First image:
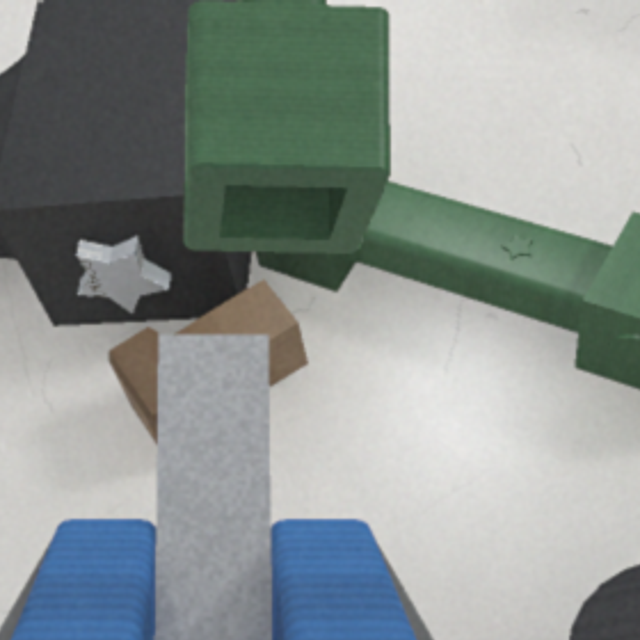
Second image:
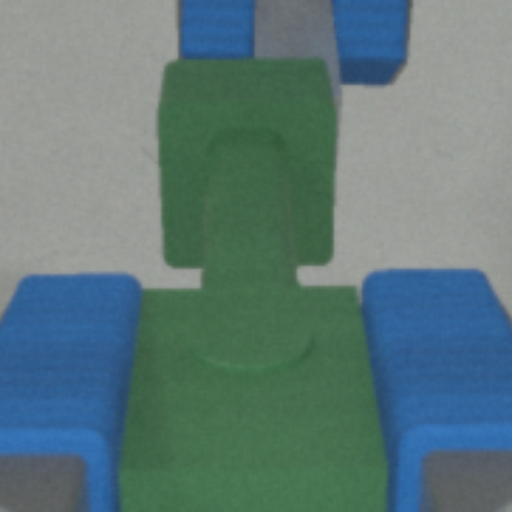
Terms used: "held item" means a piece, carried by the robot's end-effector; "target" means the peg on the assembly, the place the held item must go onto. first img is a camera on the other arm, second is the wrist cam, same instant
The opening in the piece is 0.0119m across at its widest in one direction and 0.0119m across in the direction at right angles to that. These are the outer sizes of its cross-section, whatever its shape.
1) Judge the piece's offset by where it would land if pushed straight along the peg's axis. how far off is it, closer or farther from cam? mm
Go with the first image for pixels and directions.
closer, 6.3 mm
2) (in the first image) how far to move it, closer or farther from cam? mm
farther, 6.3 mm
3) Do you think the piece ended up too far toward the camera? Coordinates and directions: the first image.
Yes
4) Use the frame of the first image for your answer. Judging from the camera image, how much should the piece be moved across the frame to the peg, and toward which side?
7.0 mm toward the left
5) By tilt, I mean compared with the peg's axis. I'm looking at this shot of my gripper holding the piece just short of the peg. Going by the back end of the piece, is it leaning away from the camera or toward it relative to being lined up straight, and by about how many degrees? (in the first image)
Toward the camera, 9°
